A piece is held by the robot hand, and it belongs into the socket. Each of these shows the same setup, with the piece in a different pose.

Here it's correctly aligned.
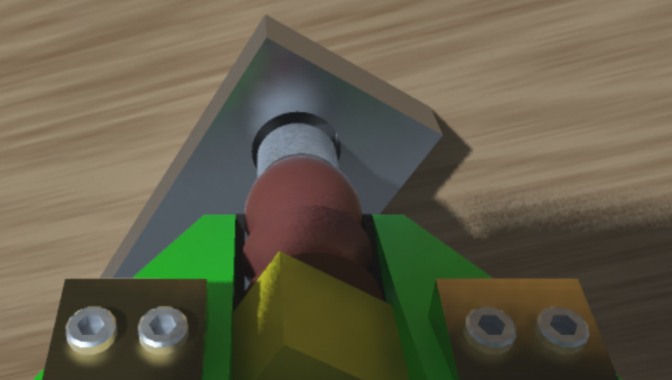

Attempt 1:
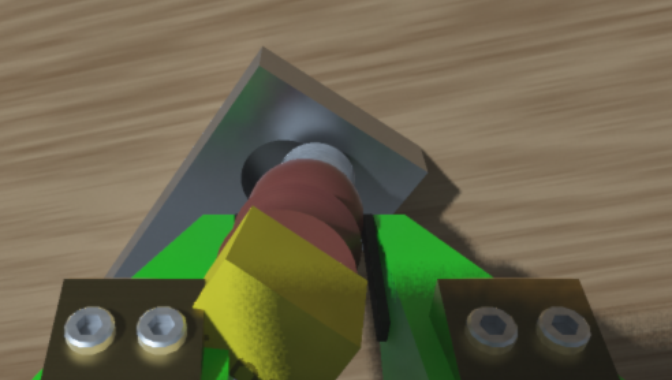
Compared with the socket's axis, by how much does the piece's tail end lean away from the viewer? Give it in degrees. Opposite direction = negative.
-8
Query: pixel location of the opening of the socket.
(284, 179)

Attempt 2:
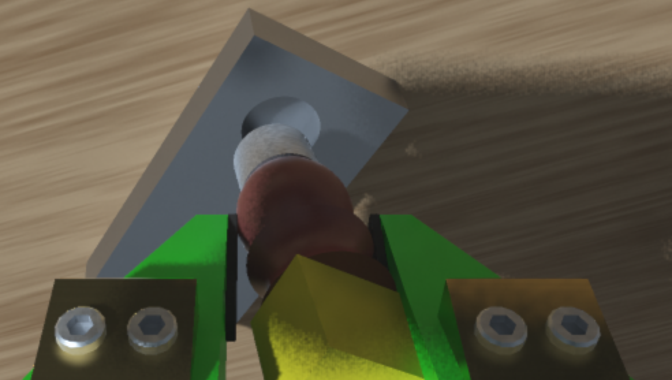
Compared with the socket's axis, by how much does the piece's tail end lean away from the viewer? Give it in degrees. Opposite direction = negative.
-6
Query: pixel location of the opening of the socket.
(280, 130)

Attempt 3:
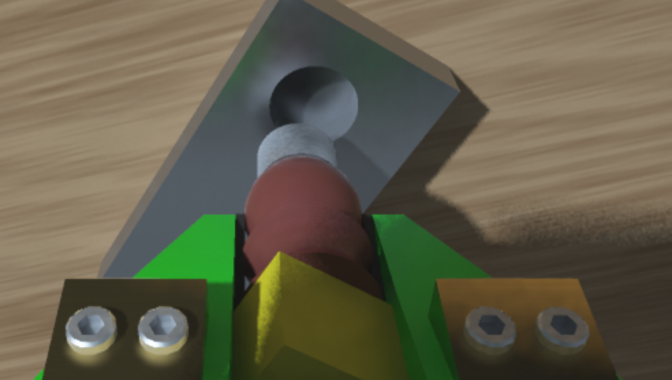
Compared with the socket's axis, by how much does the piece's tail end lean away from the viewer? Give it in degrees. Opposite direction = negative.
0
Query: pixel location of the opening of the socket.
(313, 106)

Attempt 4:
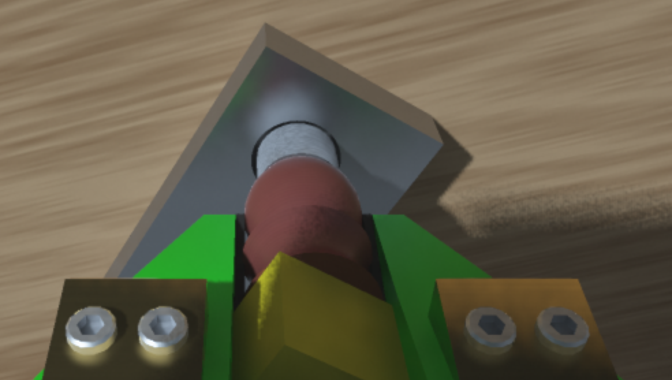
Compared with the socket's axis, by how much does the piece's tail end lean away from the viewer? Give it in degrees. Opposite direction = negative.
0
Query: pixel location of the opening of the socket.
(296, 160)

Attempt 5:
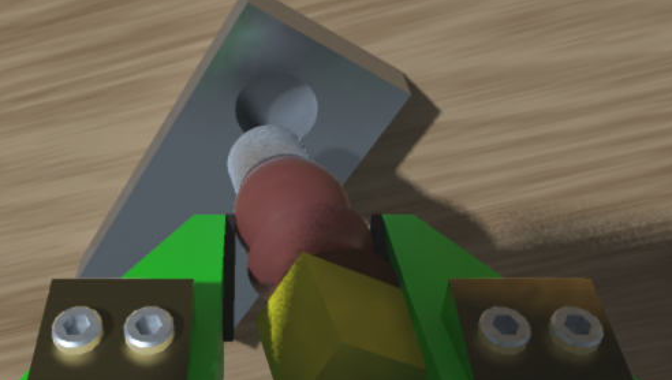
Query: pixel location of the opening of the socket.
(276, 110)

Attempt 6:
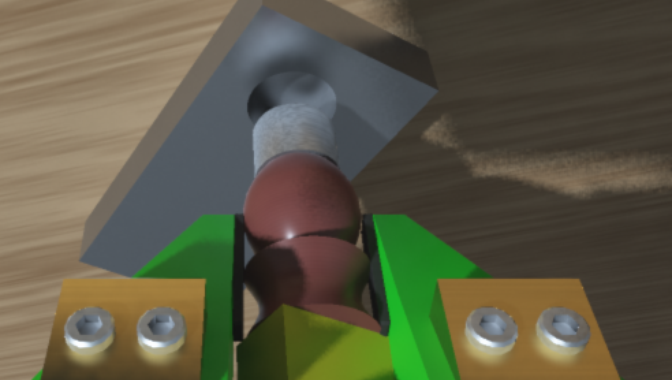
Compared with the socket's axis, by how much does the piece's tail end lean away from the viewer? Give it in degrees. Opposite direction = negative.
+2
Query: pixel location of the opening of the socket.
(291, 106)
